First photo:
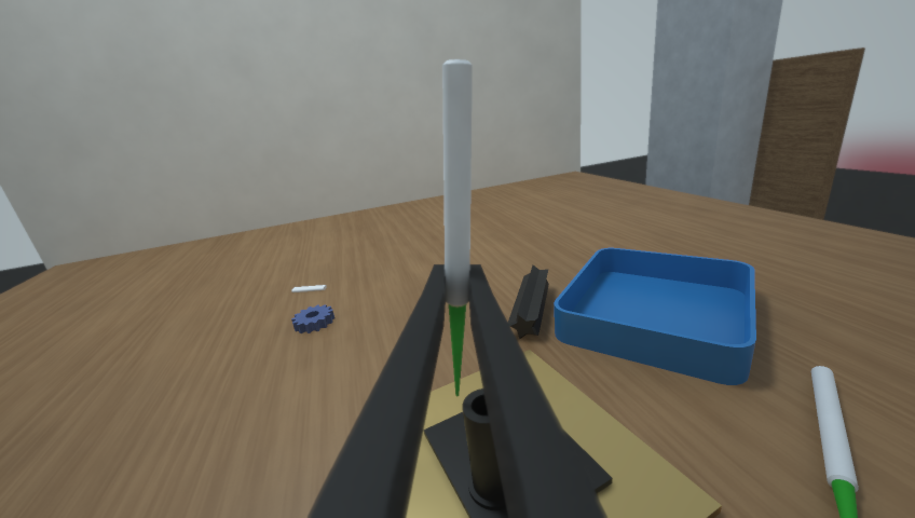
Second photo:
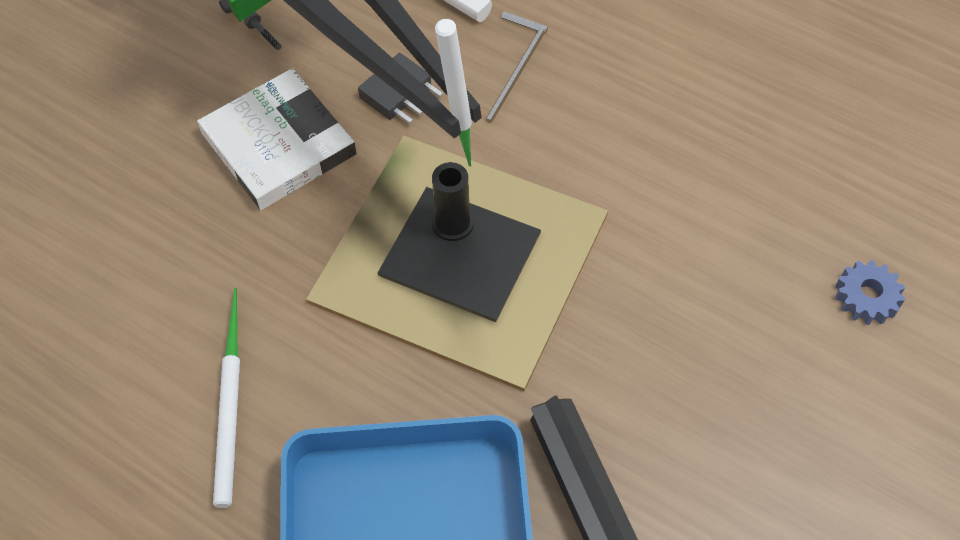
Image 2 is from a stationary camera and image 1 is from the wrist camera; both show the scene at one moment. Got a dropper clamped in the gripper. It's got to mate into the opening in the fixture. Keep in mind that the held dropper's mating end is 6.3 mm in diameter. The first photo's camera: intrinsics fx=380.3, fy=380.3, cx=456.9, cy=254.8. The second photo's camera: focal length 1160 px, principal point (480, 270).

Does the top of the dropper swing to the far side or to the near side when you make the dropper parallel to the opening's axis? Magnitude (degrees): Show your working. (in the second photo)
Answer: If it were straight, the dropper would be seen about 35° from end-on
It's seen about 29° from end-on
Its top leans 35 - 29 = 6° to the near side, so its tip points to the far side
So: far side, 6 deg
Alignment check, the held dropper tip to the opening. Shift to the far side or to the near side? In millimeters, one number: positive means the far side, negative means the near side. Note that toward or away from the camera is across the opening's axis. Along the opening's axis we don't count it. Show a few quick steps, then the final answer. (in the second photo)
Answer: The second photo: tip at (470, 165), opening at (450, 177)
The first photo: tip at (457, 395), opening at (485, 404)
Let g be the gap along the axis, d the offset away from the second photo's camera, and s the offset to the right in the second photo
s ≈ 9.7 mm
In the second photo it looks 5.0 mm out along the axis: 0.56 g + 0.83 d - 0.01 s = 5.0
In the first photo it looks 4.2 mm out along the axis: 0.73 g - 0.54 d + 0.41 s = 4.2
Solving: g = 3.2 mm, d = 4.0 mm
So: -4.0
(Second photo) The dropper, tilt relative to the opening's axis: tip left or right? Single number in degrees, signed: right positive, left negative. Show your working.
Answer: Tip at (470, 165)
50 mm back along its center line: (460, 110)
If it were straight, that would be at (467, 100)
The difference has a component of 8.1 px left
At about 2.28 px/mm, that's 8.1 / 2.28 = 3.6 mm
Its top leans asin(3.6 / 50) = 4° that way, so its tip points right
So: 4
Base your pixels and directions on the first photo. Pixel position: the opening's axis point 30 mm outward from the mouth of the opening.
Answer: (478, 335)
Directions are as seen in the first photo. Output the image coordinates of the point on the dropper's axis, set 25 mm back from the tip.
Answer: (457, 336)
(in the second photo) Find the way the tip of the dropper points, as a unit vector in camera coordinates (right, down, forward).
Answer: [0.08, 0.40, 0.91]
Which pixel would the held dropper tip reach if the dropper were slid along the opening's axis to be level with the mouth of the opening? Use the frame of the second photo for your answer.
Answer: (470, 169)
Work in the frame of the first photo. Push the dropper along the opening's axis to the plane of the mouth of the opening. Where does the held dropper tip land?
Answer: (458, 402)
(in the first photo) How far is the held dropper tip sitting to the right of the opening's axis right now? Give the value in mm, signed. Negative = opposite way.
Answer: -10.0
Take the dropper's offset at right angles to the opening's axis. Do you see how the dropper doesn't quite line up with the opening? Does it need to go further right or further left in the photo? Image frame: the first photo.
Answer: It needs to go further right.
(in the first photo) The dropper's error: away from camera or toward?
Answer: Away from the camera.
